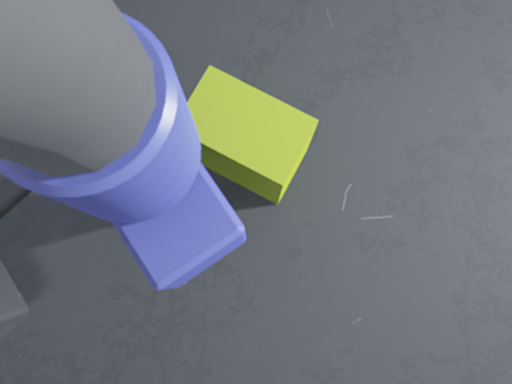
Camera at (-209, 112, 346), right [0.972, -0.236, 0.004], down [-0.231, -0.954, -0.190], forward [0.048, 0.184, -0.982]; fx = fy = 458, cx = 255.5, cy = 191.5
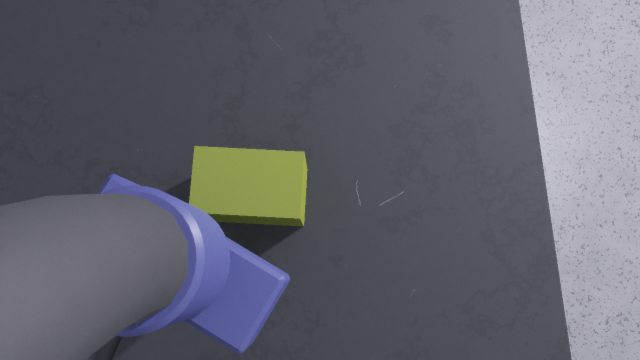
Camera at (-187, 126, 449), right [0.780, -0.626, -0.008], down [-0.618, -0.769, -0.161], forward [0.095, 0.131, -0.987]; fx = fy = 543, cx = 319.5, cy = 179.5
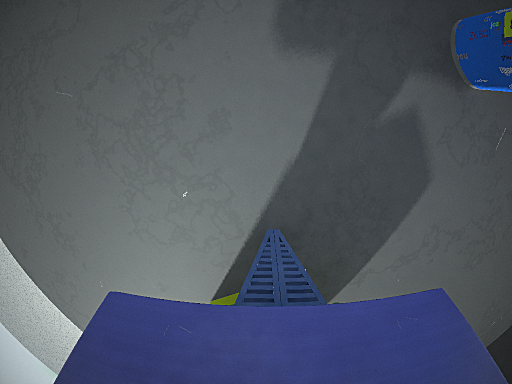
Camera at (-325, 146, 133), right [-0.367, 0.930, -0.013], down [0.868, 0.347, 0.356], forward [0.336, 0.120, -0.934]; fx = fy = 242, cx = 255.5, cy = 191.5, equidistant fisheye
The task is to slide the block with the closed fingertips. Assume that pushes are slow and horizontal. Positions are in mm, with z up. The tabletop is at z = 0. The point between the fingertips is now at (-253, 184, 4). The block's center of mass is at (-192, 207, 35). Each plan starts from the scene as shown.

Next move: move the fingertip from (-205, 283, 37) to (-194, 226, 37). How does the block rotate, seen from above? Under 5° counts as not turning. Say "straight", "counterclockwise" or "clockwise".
counterclockwise

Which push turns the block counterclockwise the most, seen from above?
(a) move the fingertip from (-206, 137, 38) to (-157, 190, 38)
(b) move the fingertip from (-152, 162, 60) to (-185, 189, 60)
(a)

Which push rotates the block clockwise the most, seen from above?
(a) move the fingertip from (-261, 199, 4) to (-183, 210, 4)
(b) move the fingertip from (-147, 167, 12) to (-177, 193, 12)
(a)
